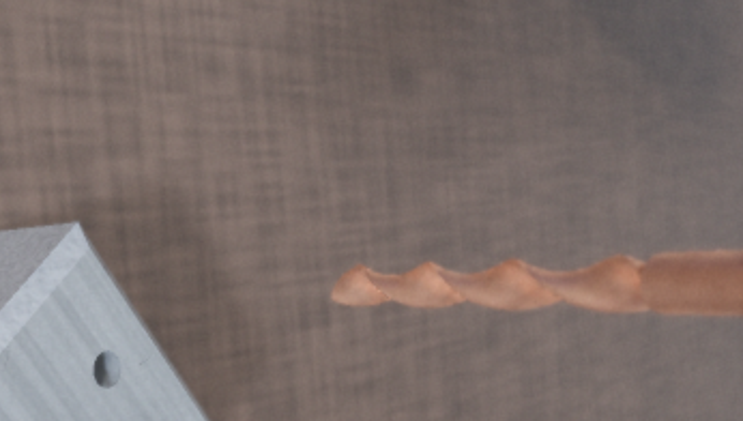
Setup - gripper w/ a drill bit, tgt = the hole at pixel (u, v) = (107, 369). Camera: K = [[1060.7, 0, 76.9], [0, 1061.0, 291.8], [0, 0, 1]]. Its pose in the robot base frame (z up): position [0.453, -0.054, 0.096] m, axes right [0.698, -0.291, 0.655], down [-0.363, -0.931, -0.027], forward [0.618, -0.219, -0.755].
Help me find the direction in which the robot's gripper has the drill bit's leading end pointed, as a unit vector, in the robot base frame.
[0.35, -0.11, -0.93]

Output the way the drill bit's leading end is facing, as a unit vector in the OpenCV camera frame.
[-0.34, 0.00, 0.94]

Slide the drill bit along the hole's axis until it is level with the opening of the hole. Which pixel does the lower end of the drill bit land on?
[125, 293]

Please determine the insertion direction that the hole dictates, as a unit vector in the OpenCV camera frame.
[-0.65, 0.03, 0.76]

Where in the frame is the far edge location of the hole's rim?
[121, 369]

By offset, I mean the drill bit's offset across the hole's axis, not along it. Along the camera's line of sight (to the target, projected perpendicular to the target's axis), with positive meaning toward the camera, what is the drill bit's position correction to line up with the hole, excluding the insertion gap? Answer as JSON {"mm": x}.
{"mm": 2.4}

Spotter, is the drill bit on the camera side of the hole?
No

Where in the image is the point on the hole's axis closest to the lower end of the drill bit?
[327, 378]

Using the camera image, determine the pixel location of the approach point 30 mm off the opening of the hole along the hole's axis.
[379, 380]

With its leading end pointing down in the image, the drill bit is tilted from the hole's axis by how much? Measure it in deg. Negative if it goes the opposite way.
-2

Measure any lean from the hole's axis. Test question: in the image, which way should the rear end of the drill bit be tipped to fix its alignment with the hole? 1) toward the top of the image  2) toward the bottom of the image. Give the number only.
1

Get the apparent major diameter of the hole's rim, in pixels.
38 px

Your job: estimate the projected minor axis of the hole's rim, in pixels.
28 px

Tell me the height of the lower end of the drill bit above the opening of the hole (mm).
25.3 mm

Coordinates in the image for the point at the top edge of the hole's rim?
[107, 350]

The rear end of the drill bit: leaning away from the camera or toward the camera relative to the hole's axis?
toward

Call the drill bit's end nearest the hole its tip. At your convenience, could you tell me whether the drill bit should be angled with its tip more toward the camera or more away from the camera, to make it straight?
Toward

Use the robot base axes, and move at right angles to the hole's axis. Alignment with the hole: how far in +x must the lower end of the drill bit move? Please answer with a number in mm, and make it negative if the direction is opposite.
-5.1

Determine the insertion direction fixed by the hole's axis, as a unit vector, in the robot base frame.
[0.00, 0.00, -1.00]

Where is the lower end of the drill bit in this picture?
[344, 285]

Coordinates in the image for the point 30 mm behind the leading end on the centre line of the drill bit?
[669, 283]
